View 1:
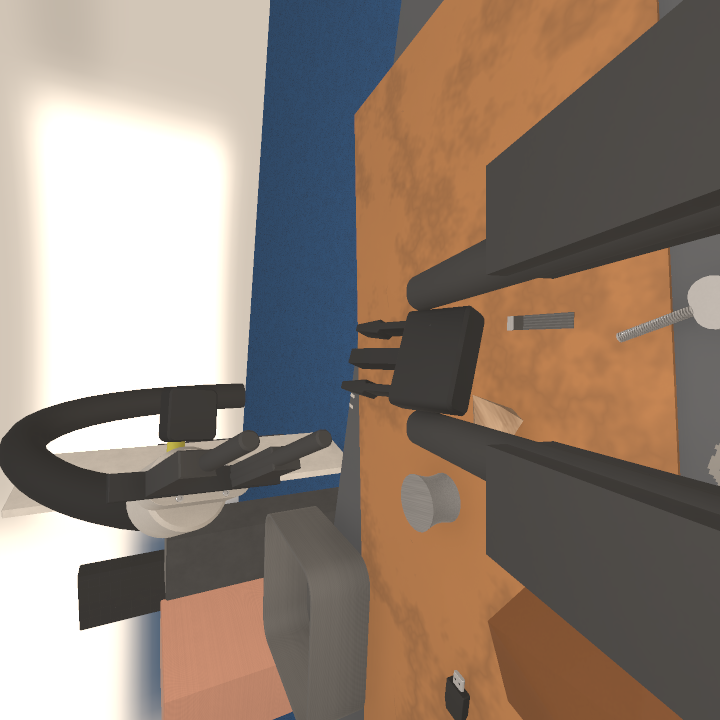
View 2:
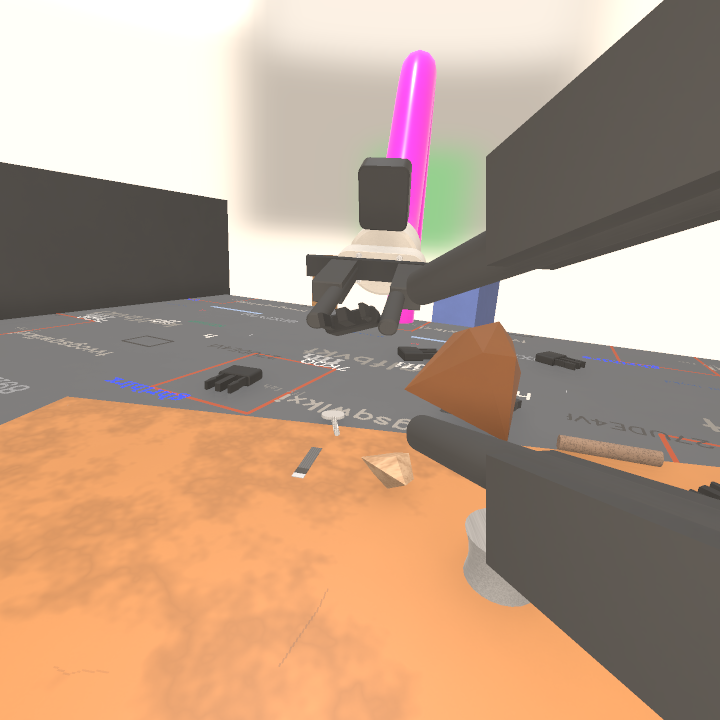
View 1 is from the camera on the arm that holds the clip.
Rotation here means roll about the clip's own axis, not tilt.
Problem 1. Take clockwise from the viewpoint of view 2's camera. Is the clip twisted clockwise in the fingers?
No

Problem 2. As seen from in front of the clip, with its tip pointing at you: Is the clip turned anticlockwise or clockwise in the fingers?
Anticlockwise

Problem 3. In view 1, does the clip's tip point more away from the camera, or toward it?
Away
